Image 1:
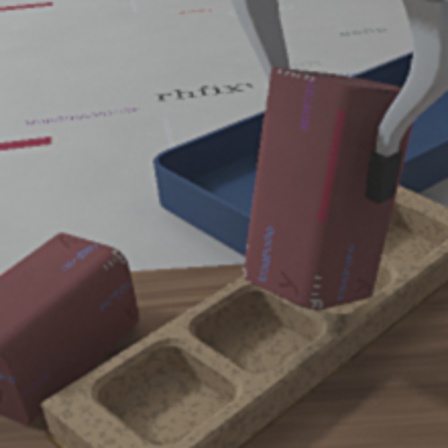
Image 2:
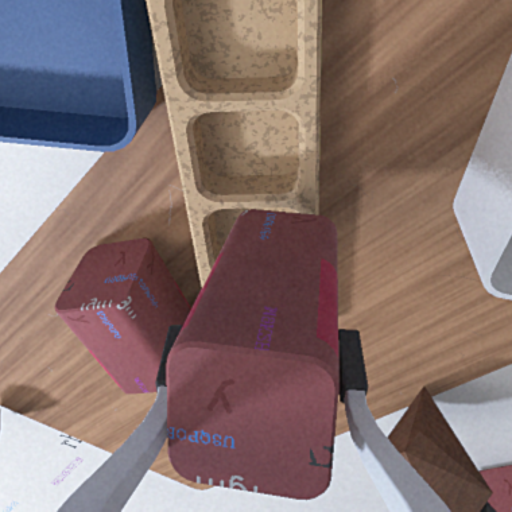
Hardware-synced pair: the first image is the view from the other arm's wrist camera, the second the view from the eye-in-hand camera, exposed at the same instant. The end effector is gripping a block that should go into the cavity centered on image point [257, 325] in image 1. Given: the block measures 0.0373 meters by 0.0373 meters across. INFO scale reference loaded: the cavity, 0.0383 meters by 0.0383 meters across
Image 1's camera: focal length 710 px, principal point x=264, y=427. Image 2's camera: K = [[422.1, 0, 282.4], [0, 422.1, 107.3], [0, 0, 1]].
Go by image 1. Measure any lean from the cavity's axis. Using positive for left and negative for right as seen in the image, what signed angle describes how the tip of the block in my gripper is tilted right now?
7°
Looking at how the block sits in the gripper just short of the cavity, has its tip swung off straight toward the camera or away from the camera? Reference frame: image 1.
Its tip has swung 19° toward the camera.
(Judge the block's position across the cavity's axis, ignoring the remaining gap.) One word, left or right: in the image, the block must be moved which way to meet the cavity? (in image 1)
left
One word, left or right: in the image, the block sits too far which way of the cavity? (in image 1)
right
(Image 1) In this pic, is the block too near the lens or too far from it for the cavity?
Too far
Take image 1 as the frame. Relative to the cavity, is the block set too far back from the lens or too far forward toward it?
Too far back from the lens, 1.5 mm.
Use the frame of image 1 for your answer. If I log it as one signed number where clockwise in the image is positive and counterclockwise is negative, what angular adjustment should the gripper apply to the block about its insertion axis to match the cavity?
-3°
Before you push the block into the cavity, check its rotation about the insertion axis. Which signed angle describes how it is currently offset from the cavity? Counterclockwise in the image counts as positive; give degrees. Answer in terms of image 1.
-3°
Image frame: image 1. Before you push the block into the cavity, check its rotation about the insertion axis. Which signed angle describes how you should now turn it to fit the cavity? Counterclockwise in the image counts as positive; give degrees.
+3°
